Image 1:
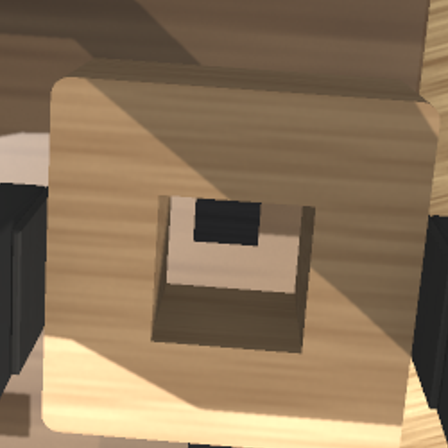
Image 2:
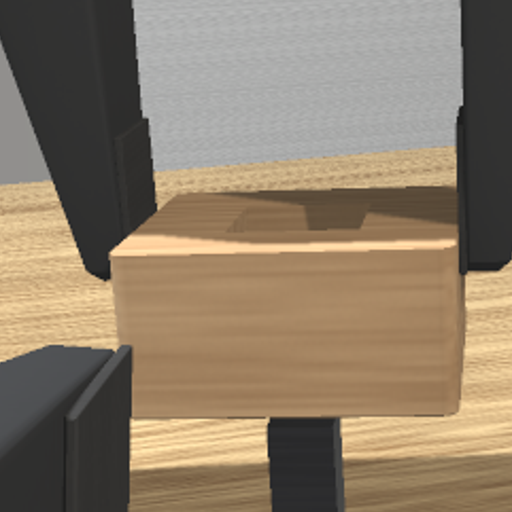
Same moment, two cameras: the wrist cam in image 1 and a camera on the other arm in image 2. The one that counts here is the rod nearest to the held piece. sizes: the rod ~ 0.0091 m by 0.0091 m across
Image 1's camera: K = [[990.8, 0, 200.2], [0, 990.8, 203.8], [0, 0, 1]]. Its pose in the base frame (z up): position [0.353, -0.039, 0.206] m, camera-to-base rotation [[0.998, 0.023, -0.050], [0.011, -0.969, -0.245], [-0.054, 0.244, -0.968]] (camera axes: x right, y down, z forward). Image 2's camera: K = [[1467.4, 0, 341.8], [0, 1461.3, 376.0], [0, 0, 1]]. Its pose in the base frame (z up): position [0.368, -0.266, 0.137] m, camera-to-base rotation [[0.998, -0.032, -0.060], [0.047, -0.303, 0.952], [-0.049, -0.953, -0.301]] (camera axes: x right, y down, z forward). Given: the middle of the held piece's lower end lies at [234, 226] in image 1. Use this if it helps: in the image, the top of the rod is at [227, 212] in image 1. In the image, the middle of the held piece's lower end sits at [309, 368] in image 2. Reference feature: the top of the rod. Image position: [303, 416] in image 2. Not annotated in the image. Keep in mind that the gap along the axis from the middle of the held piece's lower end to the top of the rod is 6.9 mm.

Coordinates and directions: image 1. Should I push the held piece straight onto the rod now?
Yes. It's lined up and straight, so push it straight on.
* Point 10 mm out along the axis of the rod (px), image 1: [225, 232]
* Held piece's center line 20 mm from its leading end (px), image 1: [231, 272]
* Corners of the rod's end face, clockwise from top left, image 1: [197, 178], [262, 183], [257, 246], [193, 241]
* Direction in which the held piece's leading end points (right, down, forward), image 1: [0.05, -0.24, 0.97]
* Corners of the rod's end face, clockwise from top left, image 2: [275, 405], [339, 405], [332, 426], [266, 427]
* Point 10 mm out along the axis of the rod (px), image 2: [299, 347]
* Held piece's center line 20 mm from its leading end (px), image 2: [301, 225]
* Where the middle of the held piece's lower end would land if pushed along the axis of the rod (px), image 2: [311, 416]
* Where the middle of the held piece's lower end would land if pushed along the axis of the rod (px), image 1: [235, 213]
